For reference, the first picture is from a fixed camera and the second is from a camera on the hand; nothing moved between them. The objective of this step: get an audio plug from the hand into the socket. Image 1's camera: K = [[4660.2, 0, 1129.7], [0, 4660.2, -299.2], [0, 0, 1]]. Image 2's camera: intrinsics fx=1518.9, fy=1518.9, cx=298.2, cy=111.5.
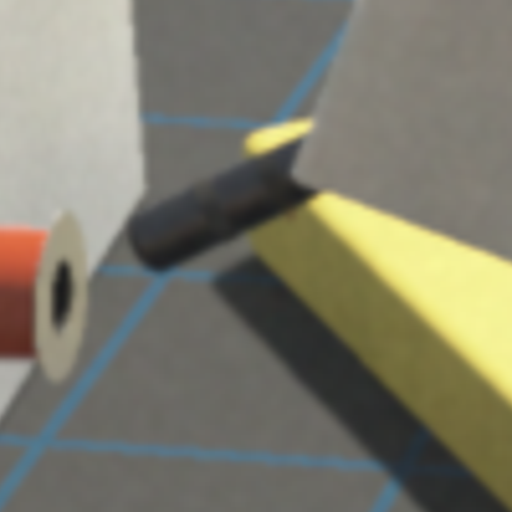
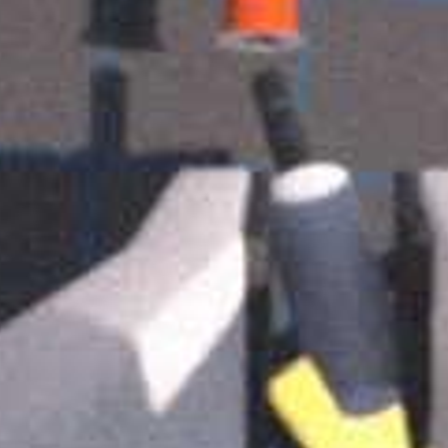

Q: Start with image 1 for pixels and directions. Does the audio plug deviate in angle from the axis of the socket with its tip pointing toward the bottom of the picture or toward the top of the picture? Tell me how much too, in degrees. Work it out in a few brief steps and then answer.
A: Tip at (138, 248)
10 mm back along its center line: (310, 164)
If it were straight, that would be at (327, 255)
The difference has a component of 90.8 px toward the top of the picture
At about 19.36 px/mm, that's 90.8 / 19.36 = 4.7 mm
Its back end leans asin(4.7 / 10) = 28° that way, so its tip points toward the bottom of the picture
So: Down, 28 degrees

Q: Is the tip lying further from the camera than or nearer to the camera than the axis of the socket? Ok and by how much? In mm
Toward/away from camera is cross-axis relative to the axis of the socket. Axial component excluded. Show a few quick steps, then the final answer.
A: Image 1: tip at (138, 248), socket at (61, 296)
Image 2: tip at (266, 75), socket at (260, 40)
Let g be the gap along the axis, d the offset away from image 1's camera, and s the offset downward in image 1
s ≈ -2.6 mm
In image 1 it looks 3.8 mm out along the axis: 0.96 g + 0.29 d = 3.8
In image 2 it looks 0.6 mm across the axis (right is positive): 0.86 d - 0.5 s = 0.6
Solving: g = 4.2 mm, d = -0.8 mm
So: Nearer, 0.8 mm
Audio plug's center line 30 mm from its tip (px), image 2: (353, 347)
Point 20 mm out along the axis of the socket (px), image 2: (259, 242)
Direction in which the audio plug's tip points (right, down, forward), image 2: [-0.26, -0.79, 0.56]
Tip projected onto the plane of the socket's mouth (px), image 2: (266, 33)
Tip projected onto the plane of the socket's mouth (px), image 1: (59, 246)
